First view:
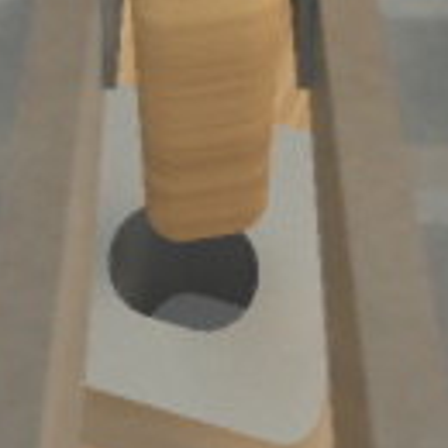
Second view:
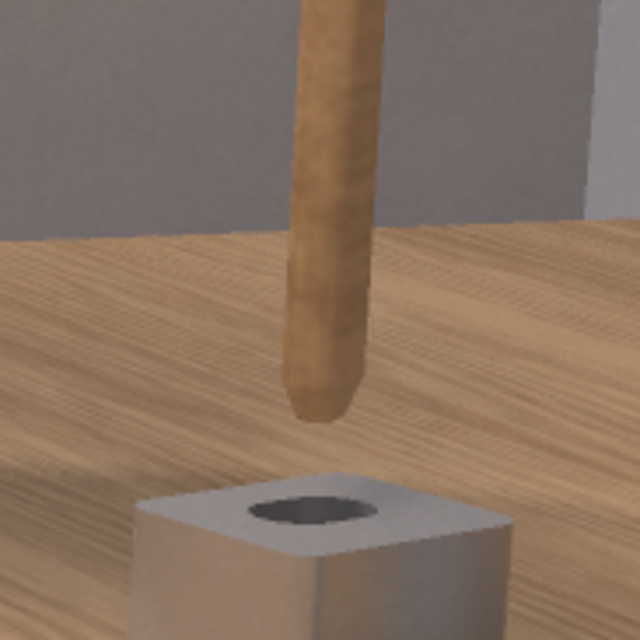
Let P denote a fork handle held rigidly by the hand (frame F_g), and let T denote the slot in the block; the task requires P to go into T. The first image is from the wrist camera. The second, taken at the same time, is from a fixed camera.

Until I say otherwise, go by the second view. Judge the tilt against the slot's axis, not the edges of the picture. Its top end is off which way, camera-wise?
Toward the camera.
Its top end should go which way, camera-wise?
Away from the camera.
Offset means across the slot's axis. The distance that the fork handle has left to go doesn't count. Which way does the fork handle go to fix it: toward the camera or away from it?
Away from the camera, 3 mm.
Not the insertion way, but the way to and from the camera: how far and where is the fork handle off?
3 mm too close to the camera
